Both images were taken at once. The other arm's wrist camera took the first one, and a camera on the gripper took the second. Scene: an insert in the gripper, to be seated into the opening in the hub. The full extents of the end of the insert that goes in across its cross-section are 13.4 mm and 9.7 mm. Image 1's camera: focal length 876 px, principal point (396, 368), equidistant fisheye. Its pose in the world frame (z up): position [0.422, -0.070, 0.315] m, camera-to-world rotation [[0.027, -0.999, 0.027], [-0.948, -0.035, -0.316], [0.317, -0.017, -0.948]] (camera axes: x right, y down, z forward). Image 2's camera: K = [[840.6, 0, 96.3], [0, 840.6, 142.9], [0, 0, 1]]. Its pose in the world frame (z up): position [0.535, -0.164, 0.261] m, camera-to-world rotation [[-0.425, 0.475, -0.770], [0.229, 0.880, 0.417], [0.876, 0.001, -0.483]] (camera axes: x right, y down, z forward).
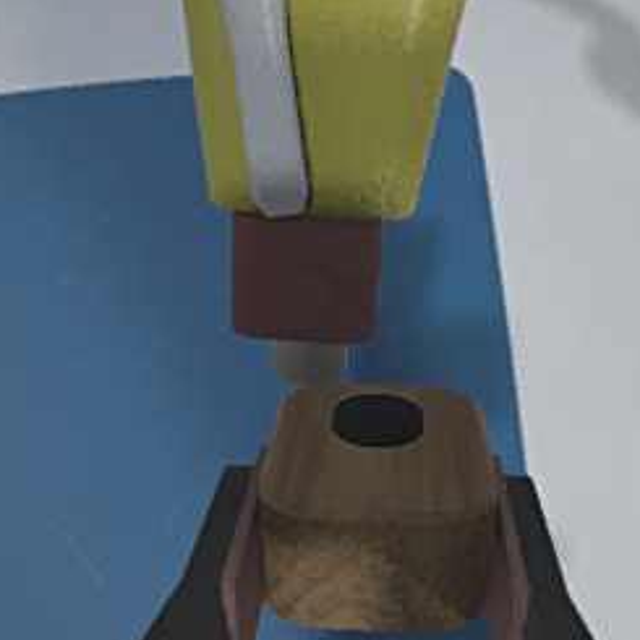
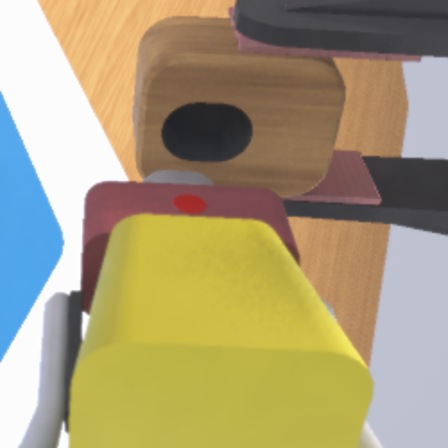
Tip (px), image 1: (309, 365)
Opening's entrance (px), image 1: (377, 419)
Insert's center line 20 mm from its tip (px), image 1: (316, 215)
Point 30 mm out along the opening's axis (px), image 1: (386, 185)
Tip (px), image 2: (176, 193)
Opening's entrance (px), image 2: (206, 133)
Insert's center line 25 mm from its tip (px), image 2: (189, 291)
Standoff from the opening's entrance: 5.0 mm
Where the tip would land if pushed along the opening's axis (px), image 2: (173, 176)
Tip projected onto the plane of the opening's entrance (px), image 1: (309, 400)

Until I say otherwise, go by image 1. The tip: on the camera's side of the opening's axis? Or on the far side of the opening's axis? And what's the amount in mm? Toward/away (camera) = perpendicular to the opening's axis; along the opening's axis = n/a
5.1 mm to the far side

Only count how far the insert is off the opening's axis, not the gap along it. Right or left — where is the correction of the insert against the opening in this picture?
Right

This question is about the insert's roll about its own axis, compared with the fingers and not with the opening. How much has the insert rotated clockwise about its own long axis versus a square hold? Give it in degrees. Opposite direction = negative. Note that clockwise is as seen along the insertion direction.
2

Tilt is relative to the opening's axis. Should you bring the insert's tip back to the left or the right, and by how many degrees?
The right, 2°

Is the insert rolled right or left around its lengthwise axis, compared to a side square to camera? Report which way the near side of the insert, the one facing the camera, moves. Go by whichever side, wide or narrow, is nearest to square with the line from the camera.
Left

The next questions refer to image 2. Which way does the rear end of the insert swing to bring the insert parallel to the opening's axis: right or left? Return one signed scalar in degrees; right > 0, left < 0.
0
